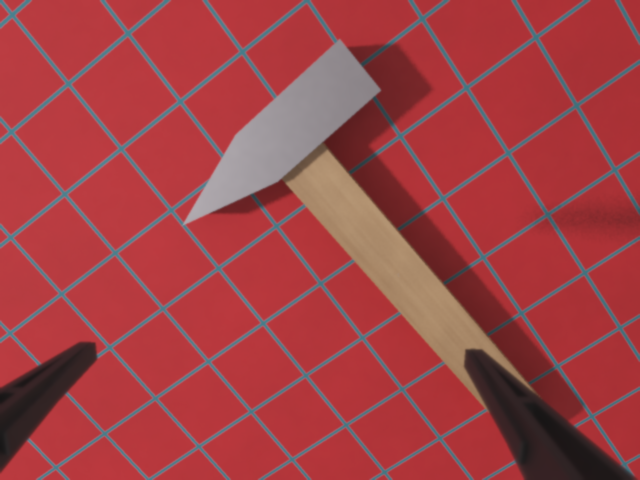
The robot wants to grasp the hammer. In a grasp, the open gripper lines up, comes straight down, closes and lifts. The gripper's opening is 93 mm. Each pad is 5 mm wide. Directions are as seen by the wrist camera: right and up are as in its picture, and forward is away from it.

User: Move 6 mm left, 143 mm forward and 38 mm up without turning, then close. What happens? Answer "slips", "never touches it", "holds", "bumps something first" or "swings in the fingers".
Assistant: bumps something first

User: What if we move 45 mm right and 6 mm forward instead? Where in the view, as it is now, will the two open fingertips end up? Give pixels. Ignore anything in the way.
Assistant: (278, 345) and (628, 352)

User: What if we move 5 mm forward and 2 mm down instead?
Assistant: (105, 352) and (458, 359)

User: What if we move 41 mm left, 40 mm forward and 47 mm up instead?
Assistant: (27, 181) and (307, 186)

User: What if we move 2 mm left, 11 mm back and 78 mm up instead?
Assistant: (68, 25) and (470, 32)

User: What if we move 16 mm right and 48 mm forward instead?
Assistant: (204, 320) and (472, 325)

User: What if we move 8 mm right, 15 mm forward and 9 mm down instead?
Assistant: (150, 371) and (478, 377)

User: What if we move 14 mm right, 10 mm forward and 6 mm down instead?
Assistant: (162, 365) and (503, 372)
